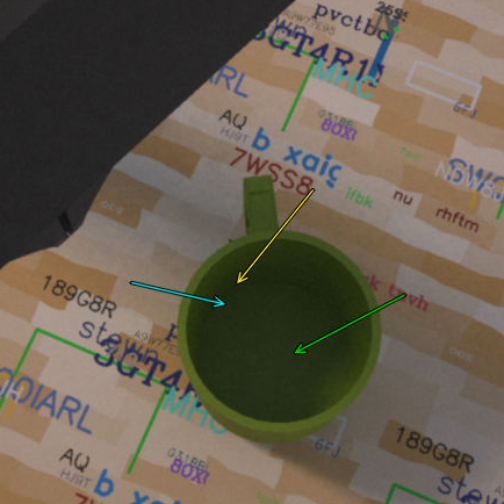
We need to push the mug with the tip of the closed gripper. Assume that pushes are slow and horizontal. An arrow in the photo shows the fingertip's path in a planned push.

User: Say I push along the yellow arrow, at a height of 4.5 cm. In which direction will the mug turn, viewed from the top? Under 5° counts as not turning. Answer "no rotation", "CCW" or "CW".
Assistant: CCW
